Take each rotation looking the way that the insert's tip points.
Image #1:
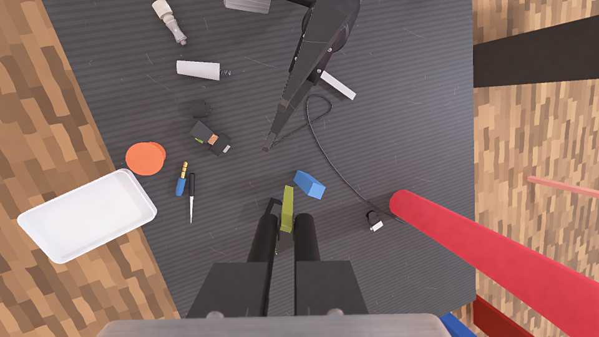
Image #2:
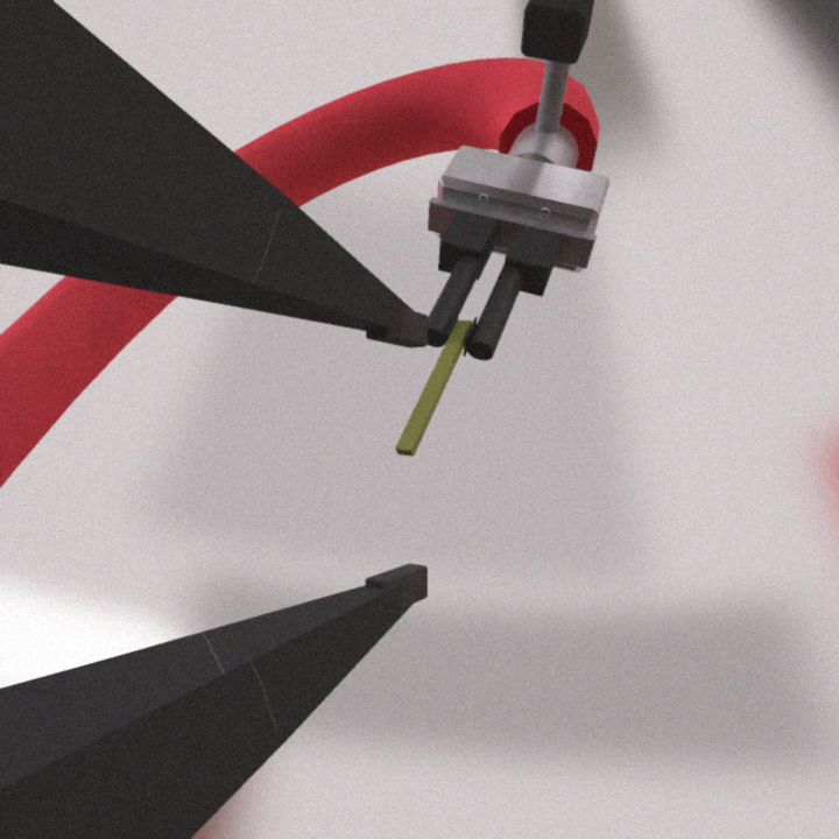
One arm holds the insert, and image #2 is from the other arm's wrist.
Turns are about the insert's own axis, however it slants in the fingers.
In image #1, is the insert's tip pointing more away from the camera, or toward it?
Away
